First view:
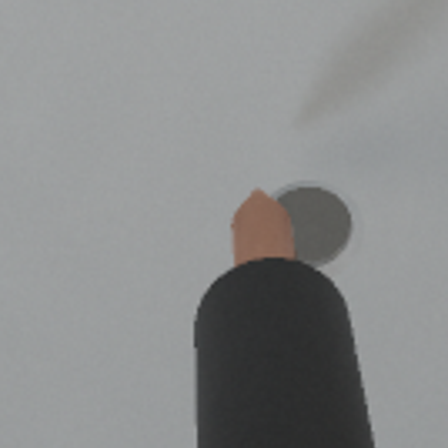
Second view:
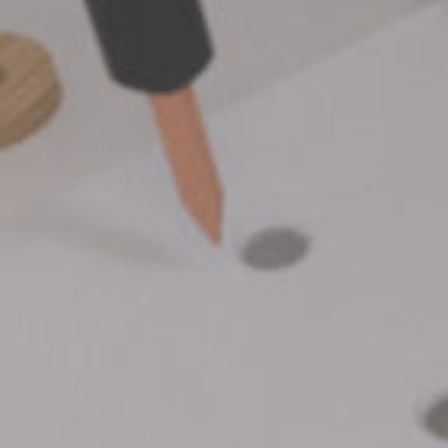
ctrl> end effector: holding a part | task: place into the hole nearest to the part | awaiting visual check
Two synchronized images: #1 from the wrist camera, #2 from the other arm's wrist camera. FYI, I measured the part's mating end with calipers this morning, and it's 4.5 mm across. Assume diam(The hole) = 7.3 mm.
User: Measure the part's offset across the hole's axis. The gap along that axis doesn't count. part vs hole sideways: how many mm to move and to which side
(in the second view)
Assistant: 5.9 mm, right
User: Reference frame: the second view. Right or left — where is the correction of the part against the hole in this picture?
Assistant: Right
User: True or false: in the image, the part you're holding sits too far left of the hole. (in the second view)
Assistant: True
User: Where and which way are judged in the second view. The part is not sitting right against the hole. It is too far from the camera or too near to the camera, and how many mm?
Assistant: Too near to the camera, by 4.3 mm.
